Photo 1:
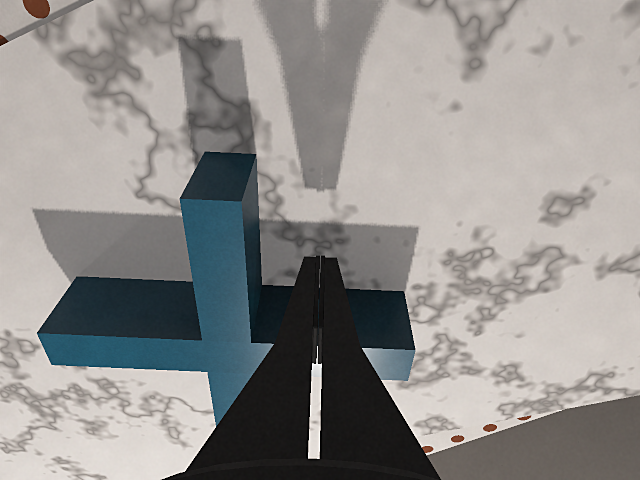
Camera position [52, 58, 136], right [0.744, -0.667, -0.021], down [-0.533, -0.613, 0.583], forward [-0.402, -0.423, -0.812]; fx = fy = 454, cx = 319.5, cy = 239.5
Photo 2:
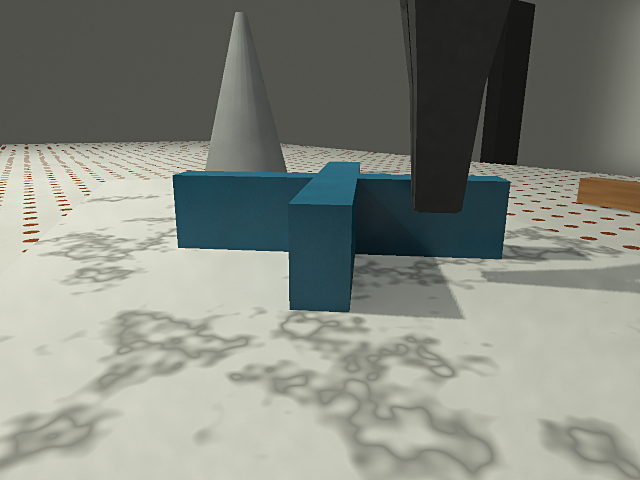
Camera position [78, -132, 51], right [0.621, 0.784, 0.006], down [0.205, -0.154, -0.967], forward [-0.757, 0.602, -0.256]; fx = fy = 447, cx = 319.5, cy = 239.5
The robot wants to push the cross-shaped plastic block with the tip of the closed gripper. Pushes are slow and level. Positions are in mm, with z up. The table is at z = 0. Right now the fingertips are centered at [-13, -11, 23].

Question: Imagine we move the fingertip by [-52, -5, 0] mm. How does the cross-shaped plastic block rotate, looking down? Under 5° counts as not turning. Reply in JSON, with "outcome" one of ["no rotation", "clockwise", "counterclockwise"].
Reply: {"outcome": "no rotation"}

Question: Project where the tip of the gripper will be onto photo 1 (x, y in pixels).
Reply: [225, 350]

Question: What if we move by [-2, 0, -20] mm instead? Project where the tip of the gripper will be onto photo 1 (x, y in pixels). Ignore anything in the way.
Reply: [317, 240]

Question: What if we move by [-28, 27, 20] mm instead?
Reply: [182, 311]
